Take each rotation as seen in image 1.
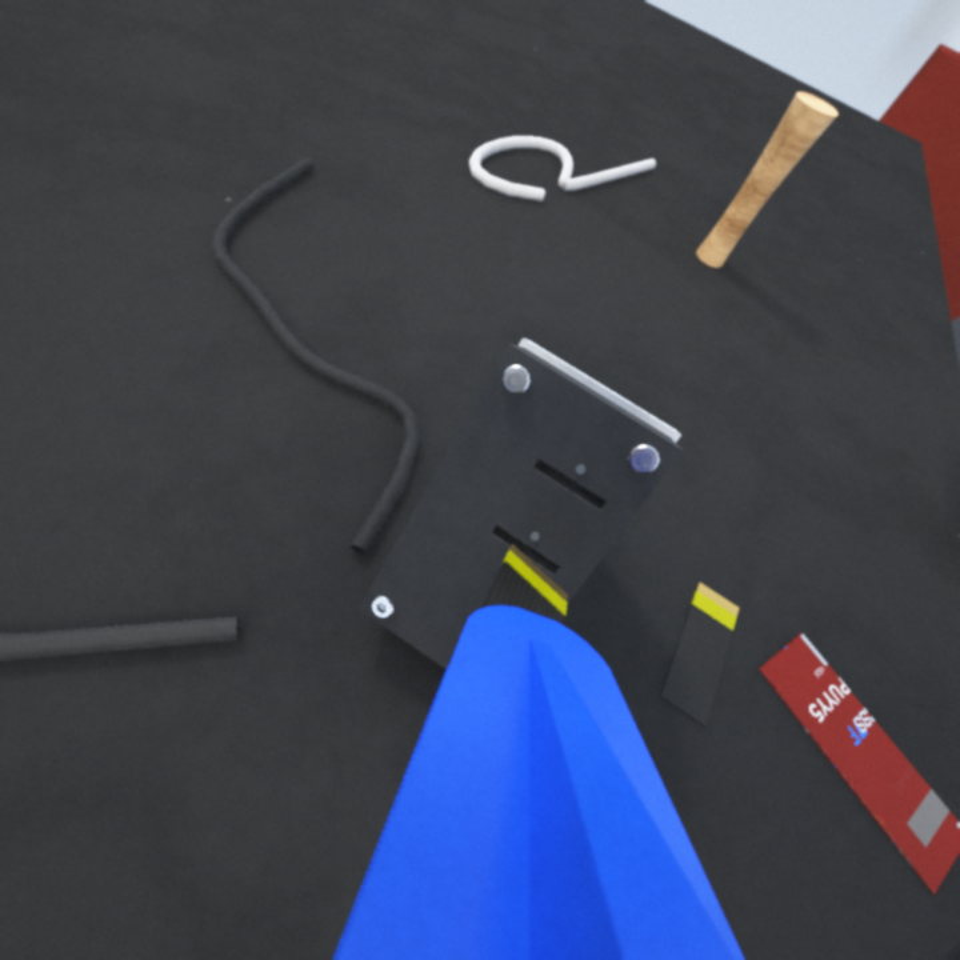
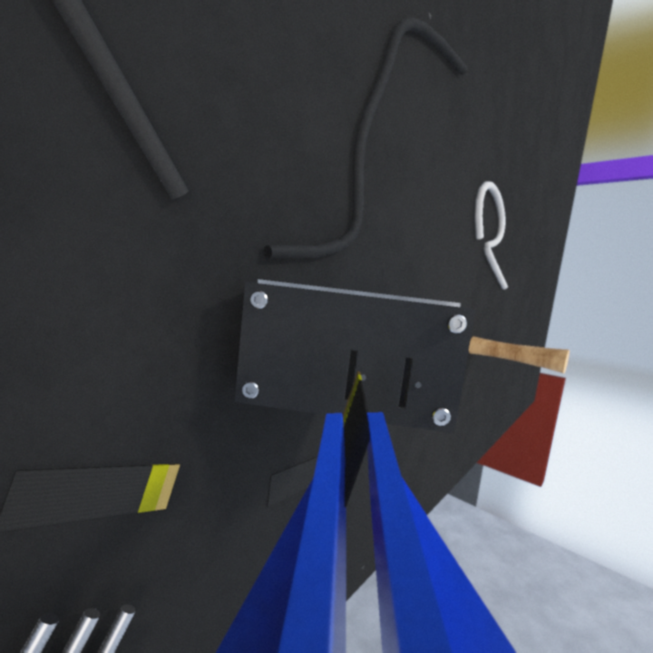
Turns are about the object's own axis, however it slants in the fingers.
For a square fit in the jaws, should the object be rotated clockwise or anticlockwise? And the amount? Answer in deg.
Anticlockwise, 20°
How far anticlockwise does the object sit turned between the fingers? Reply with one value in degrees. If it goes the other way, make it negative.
-20
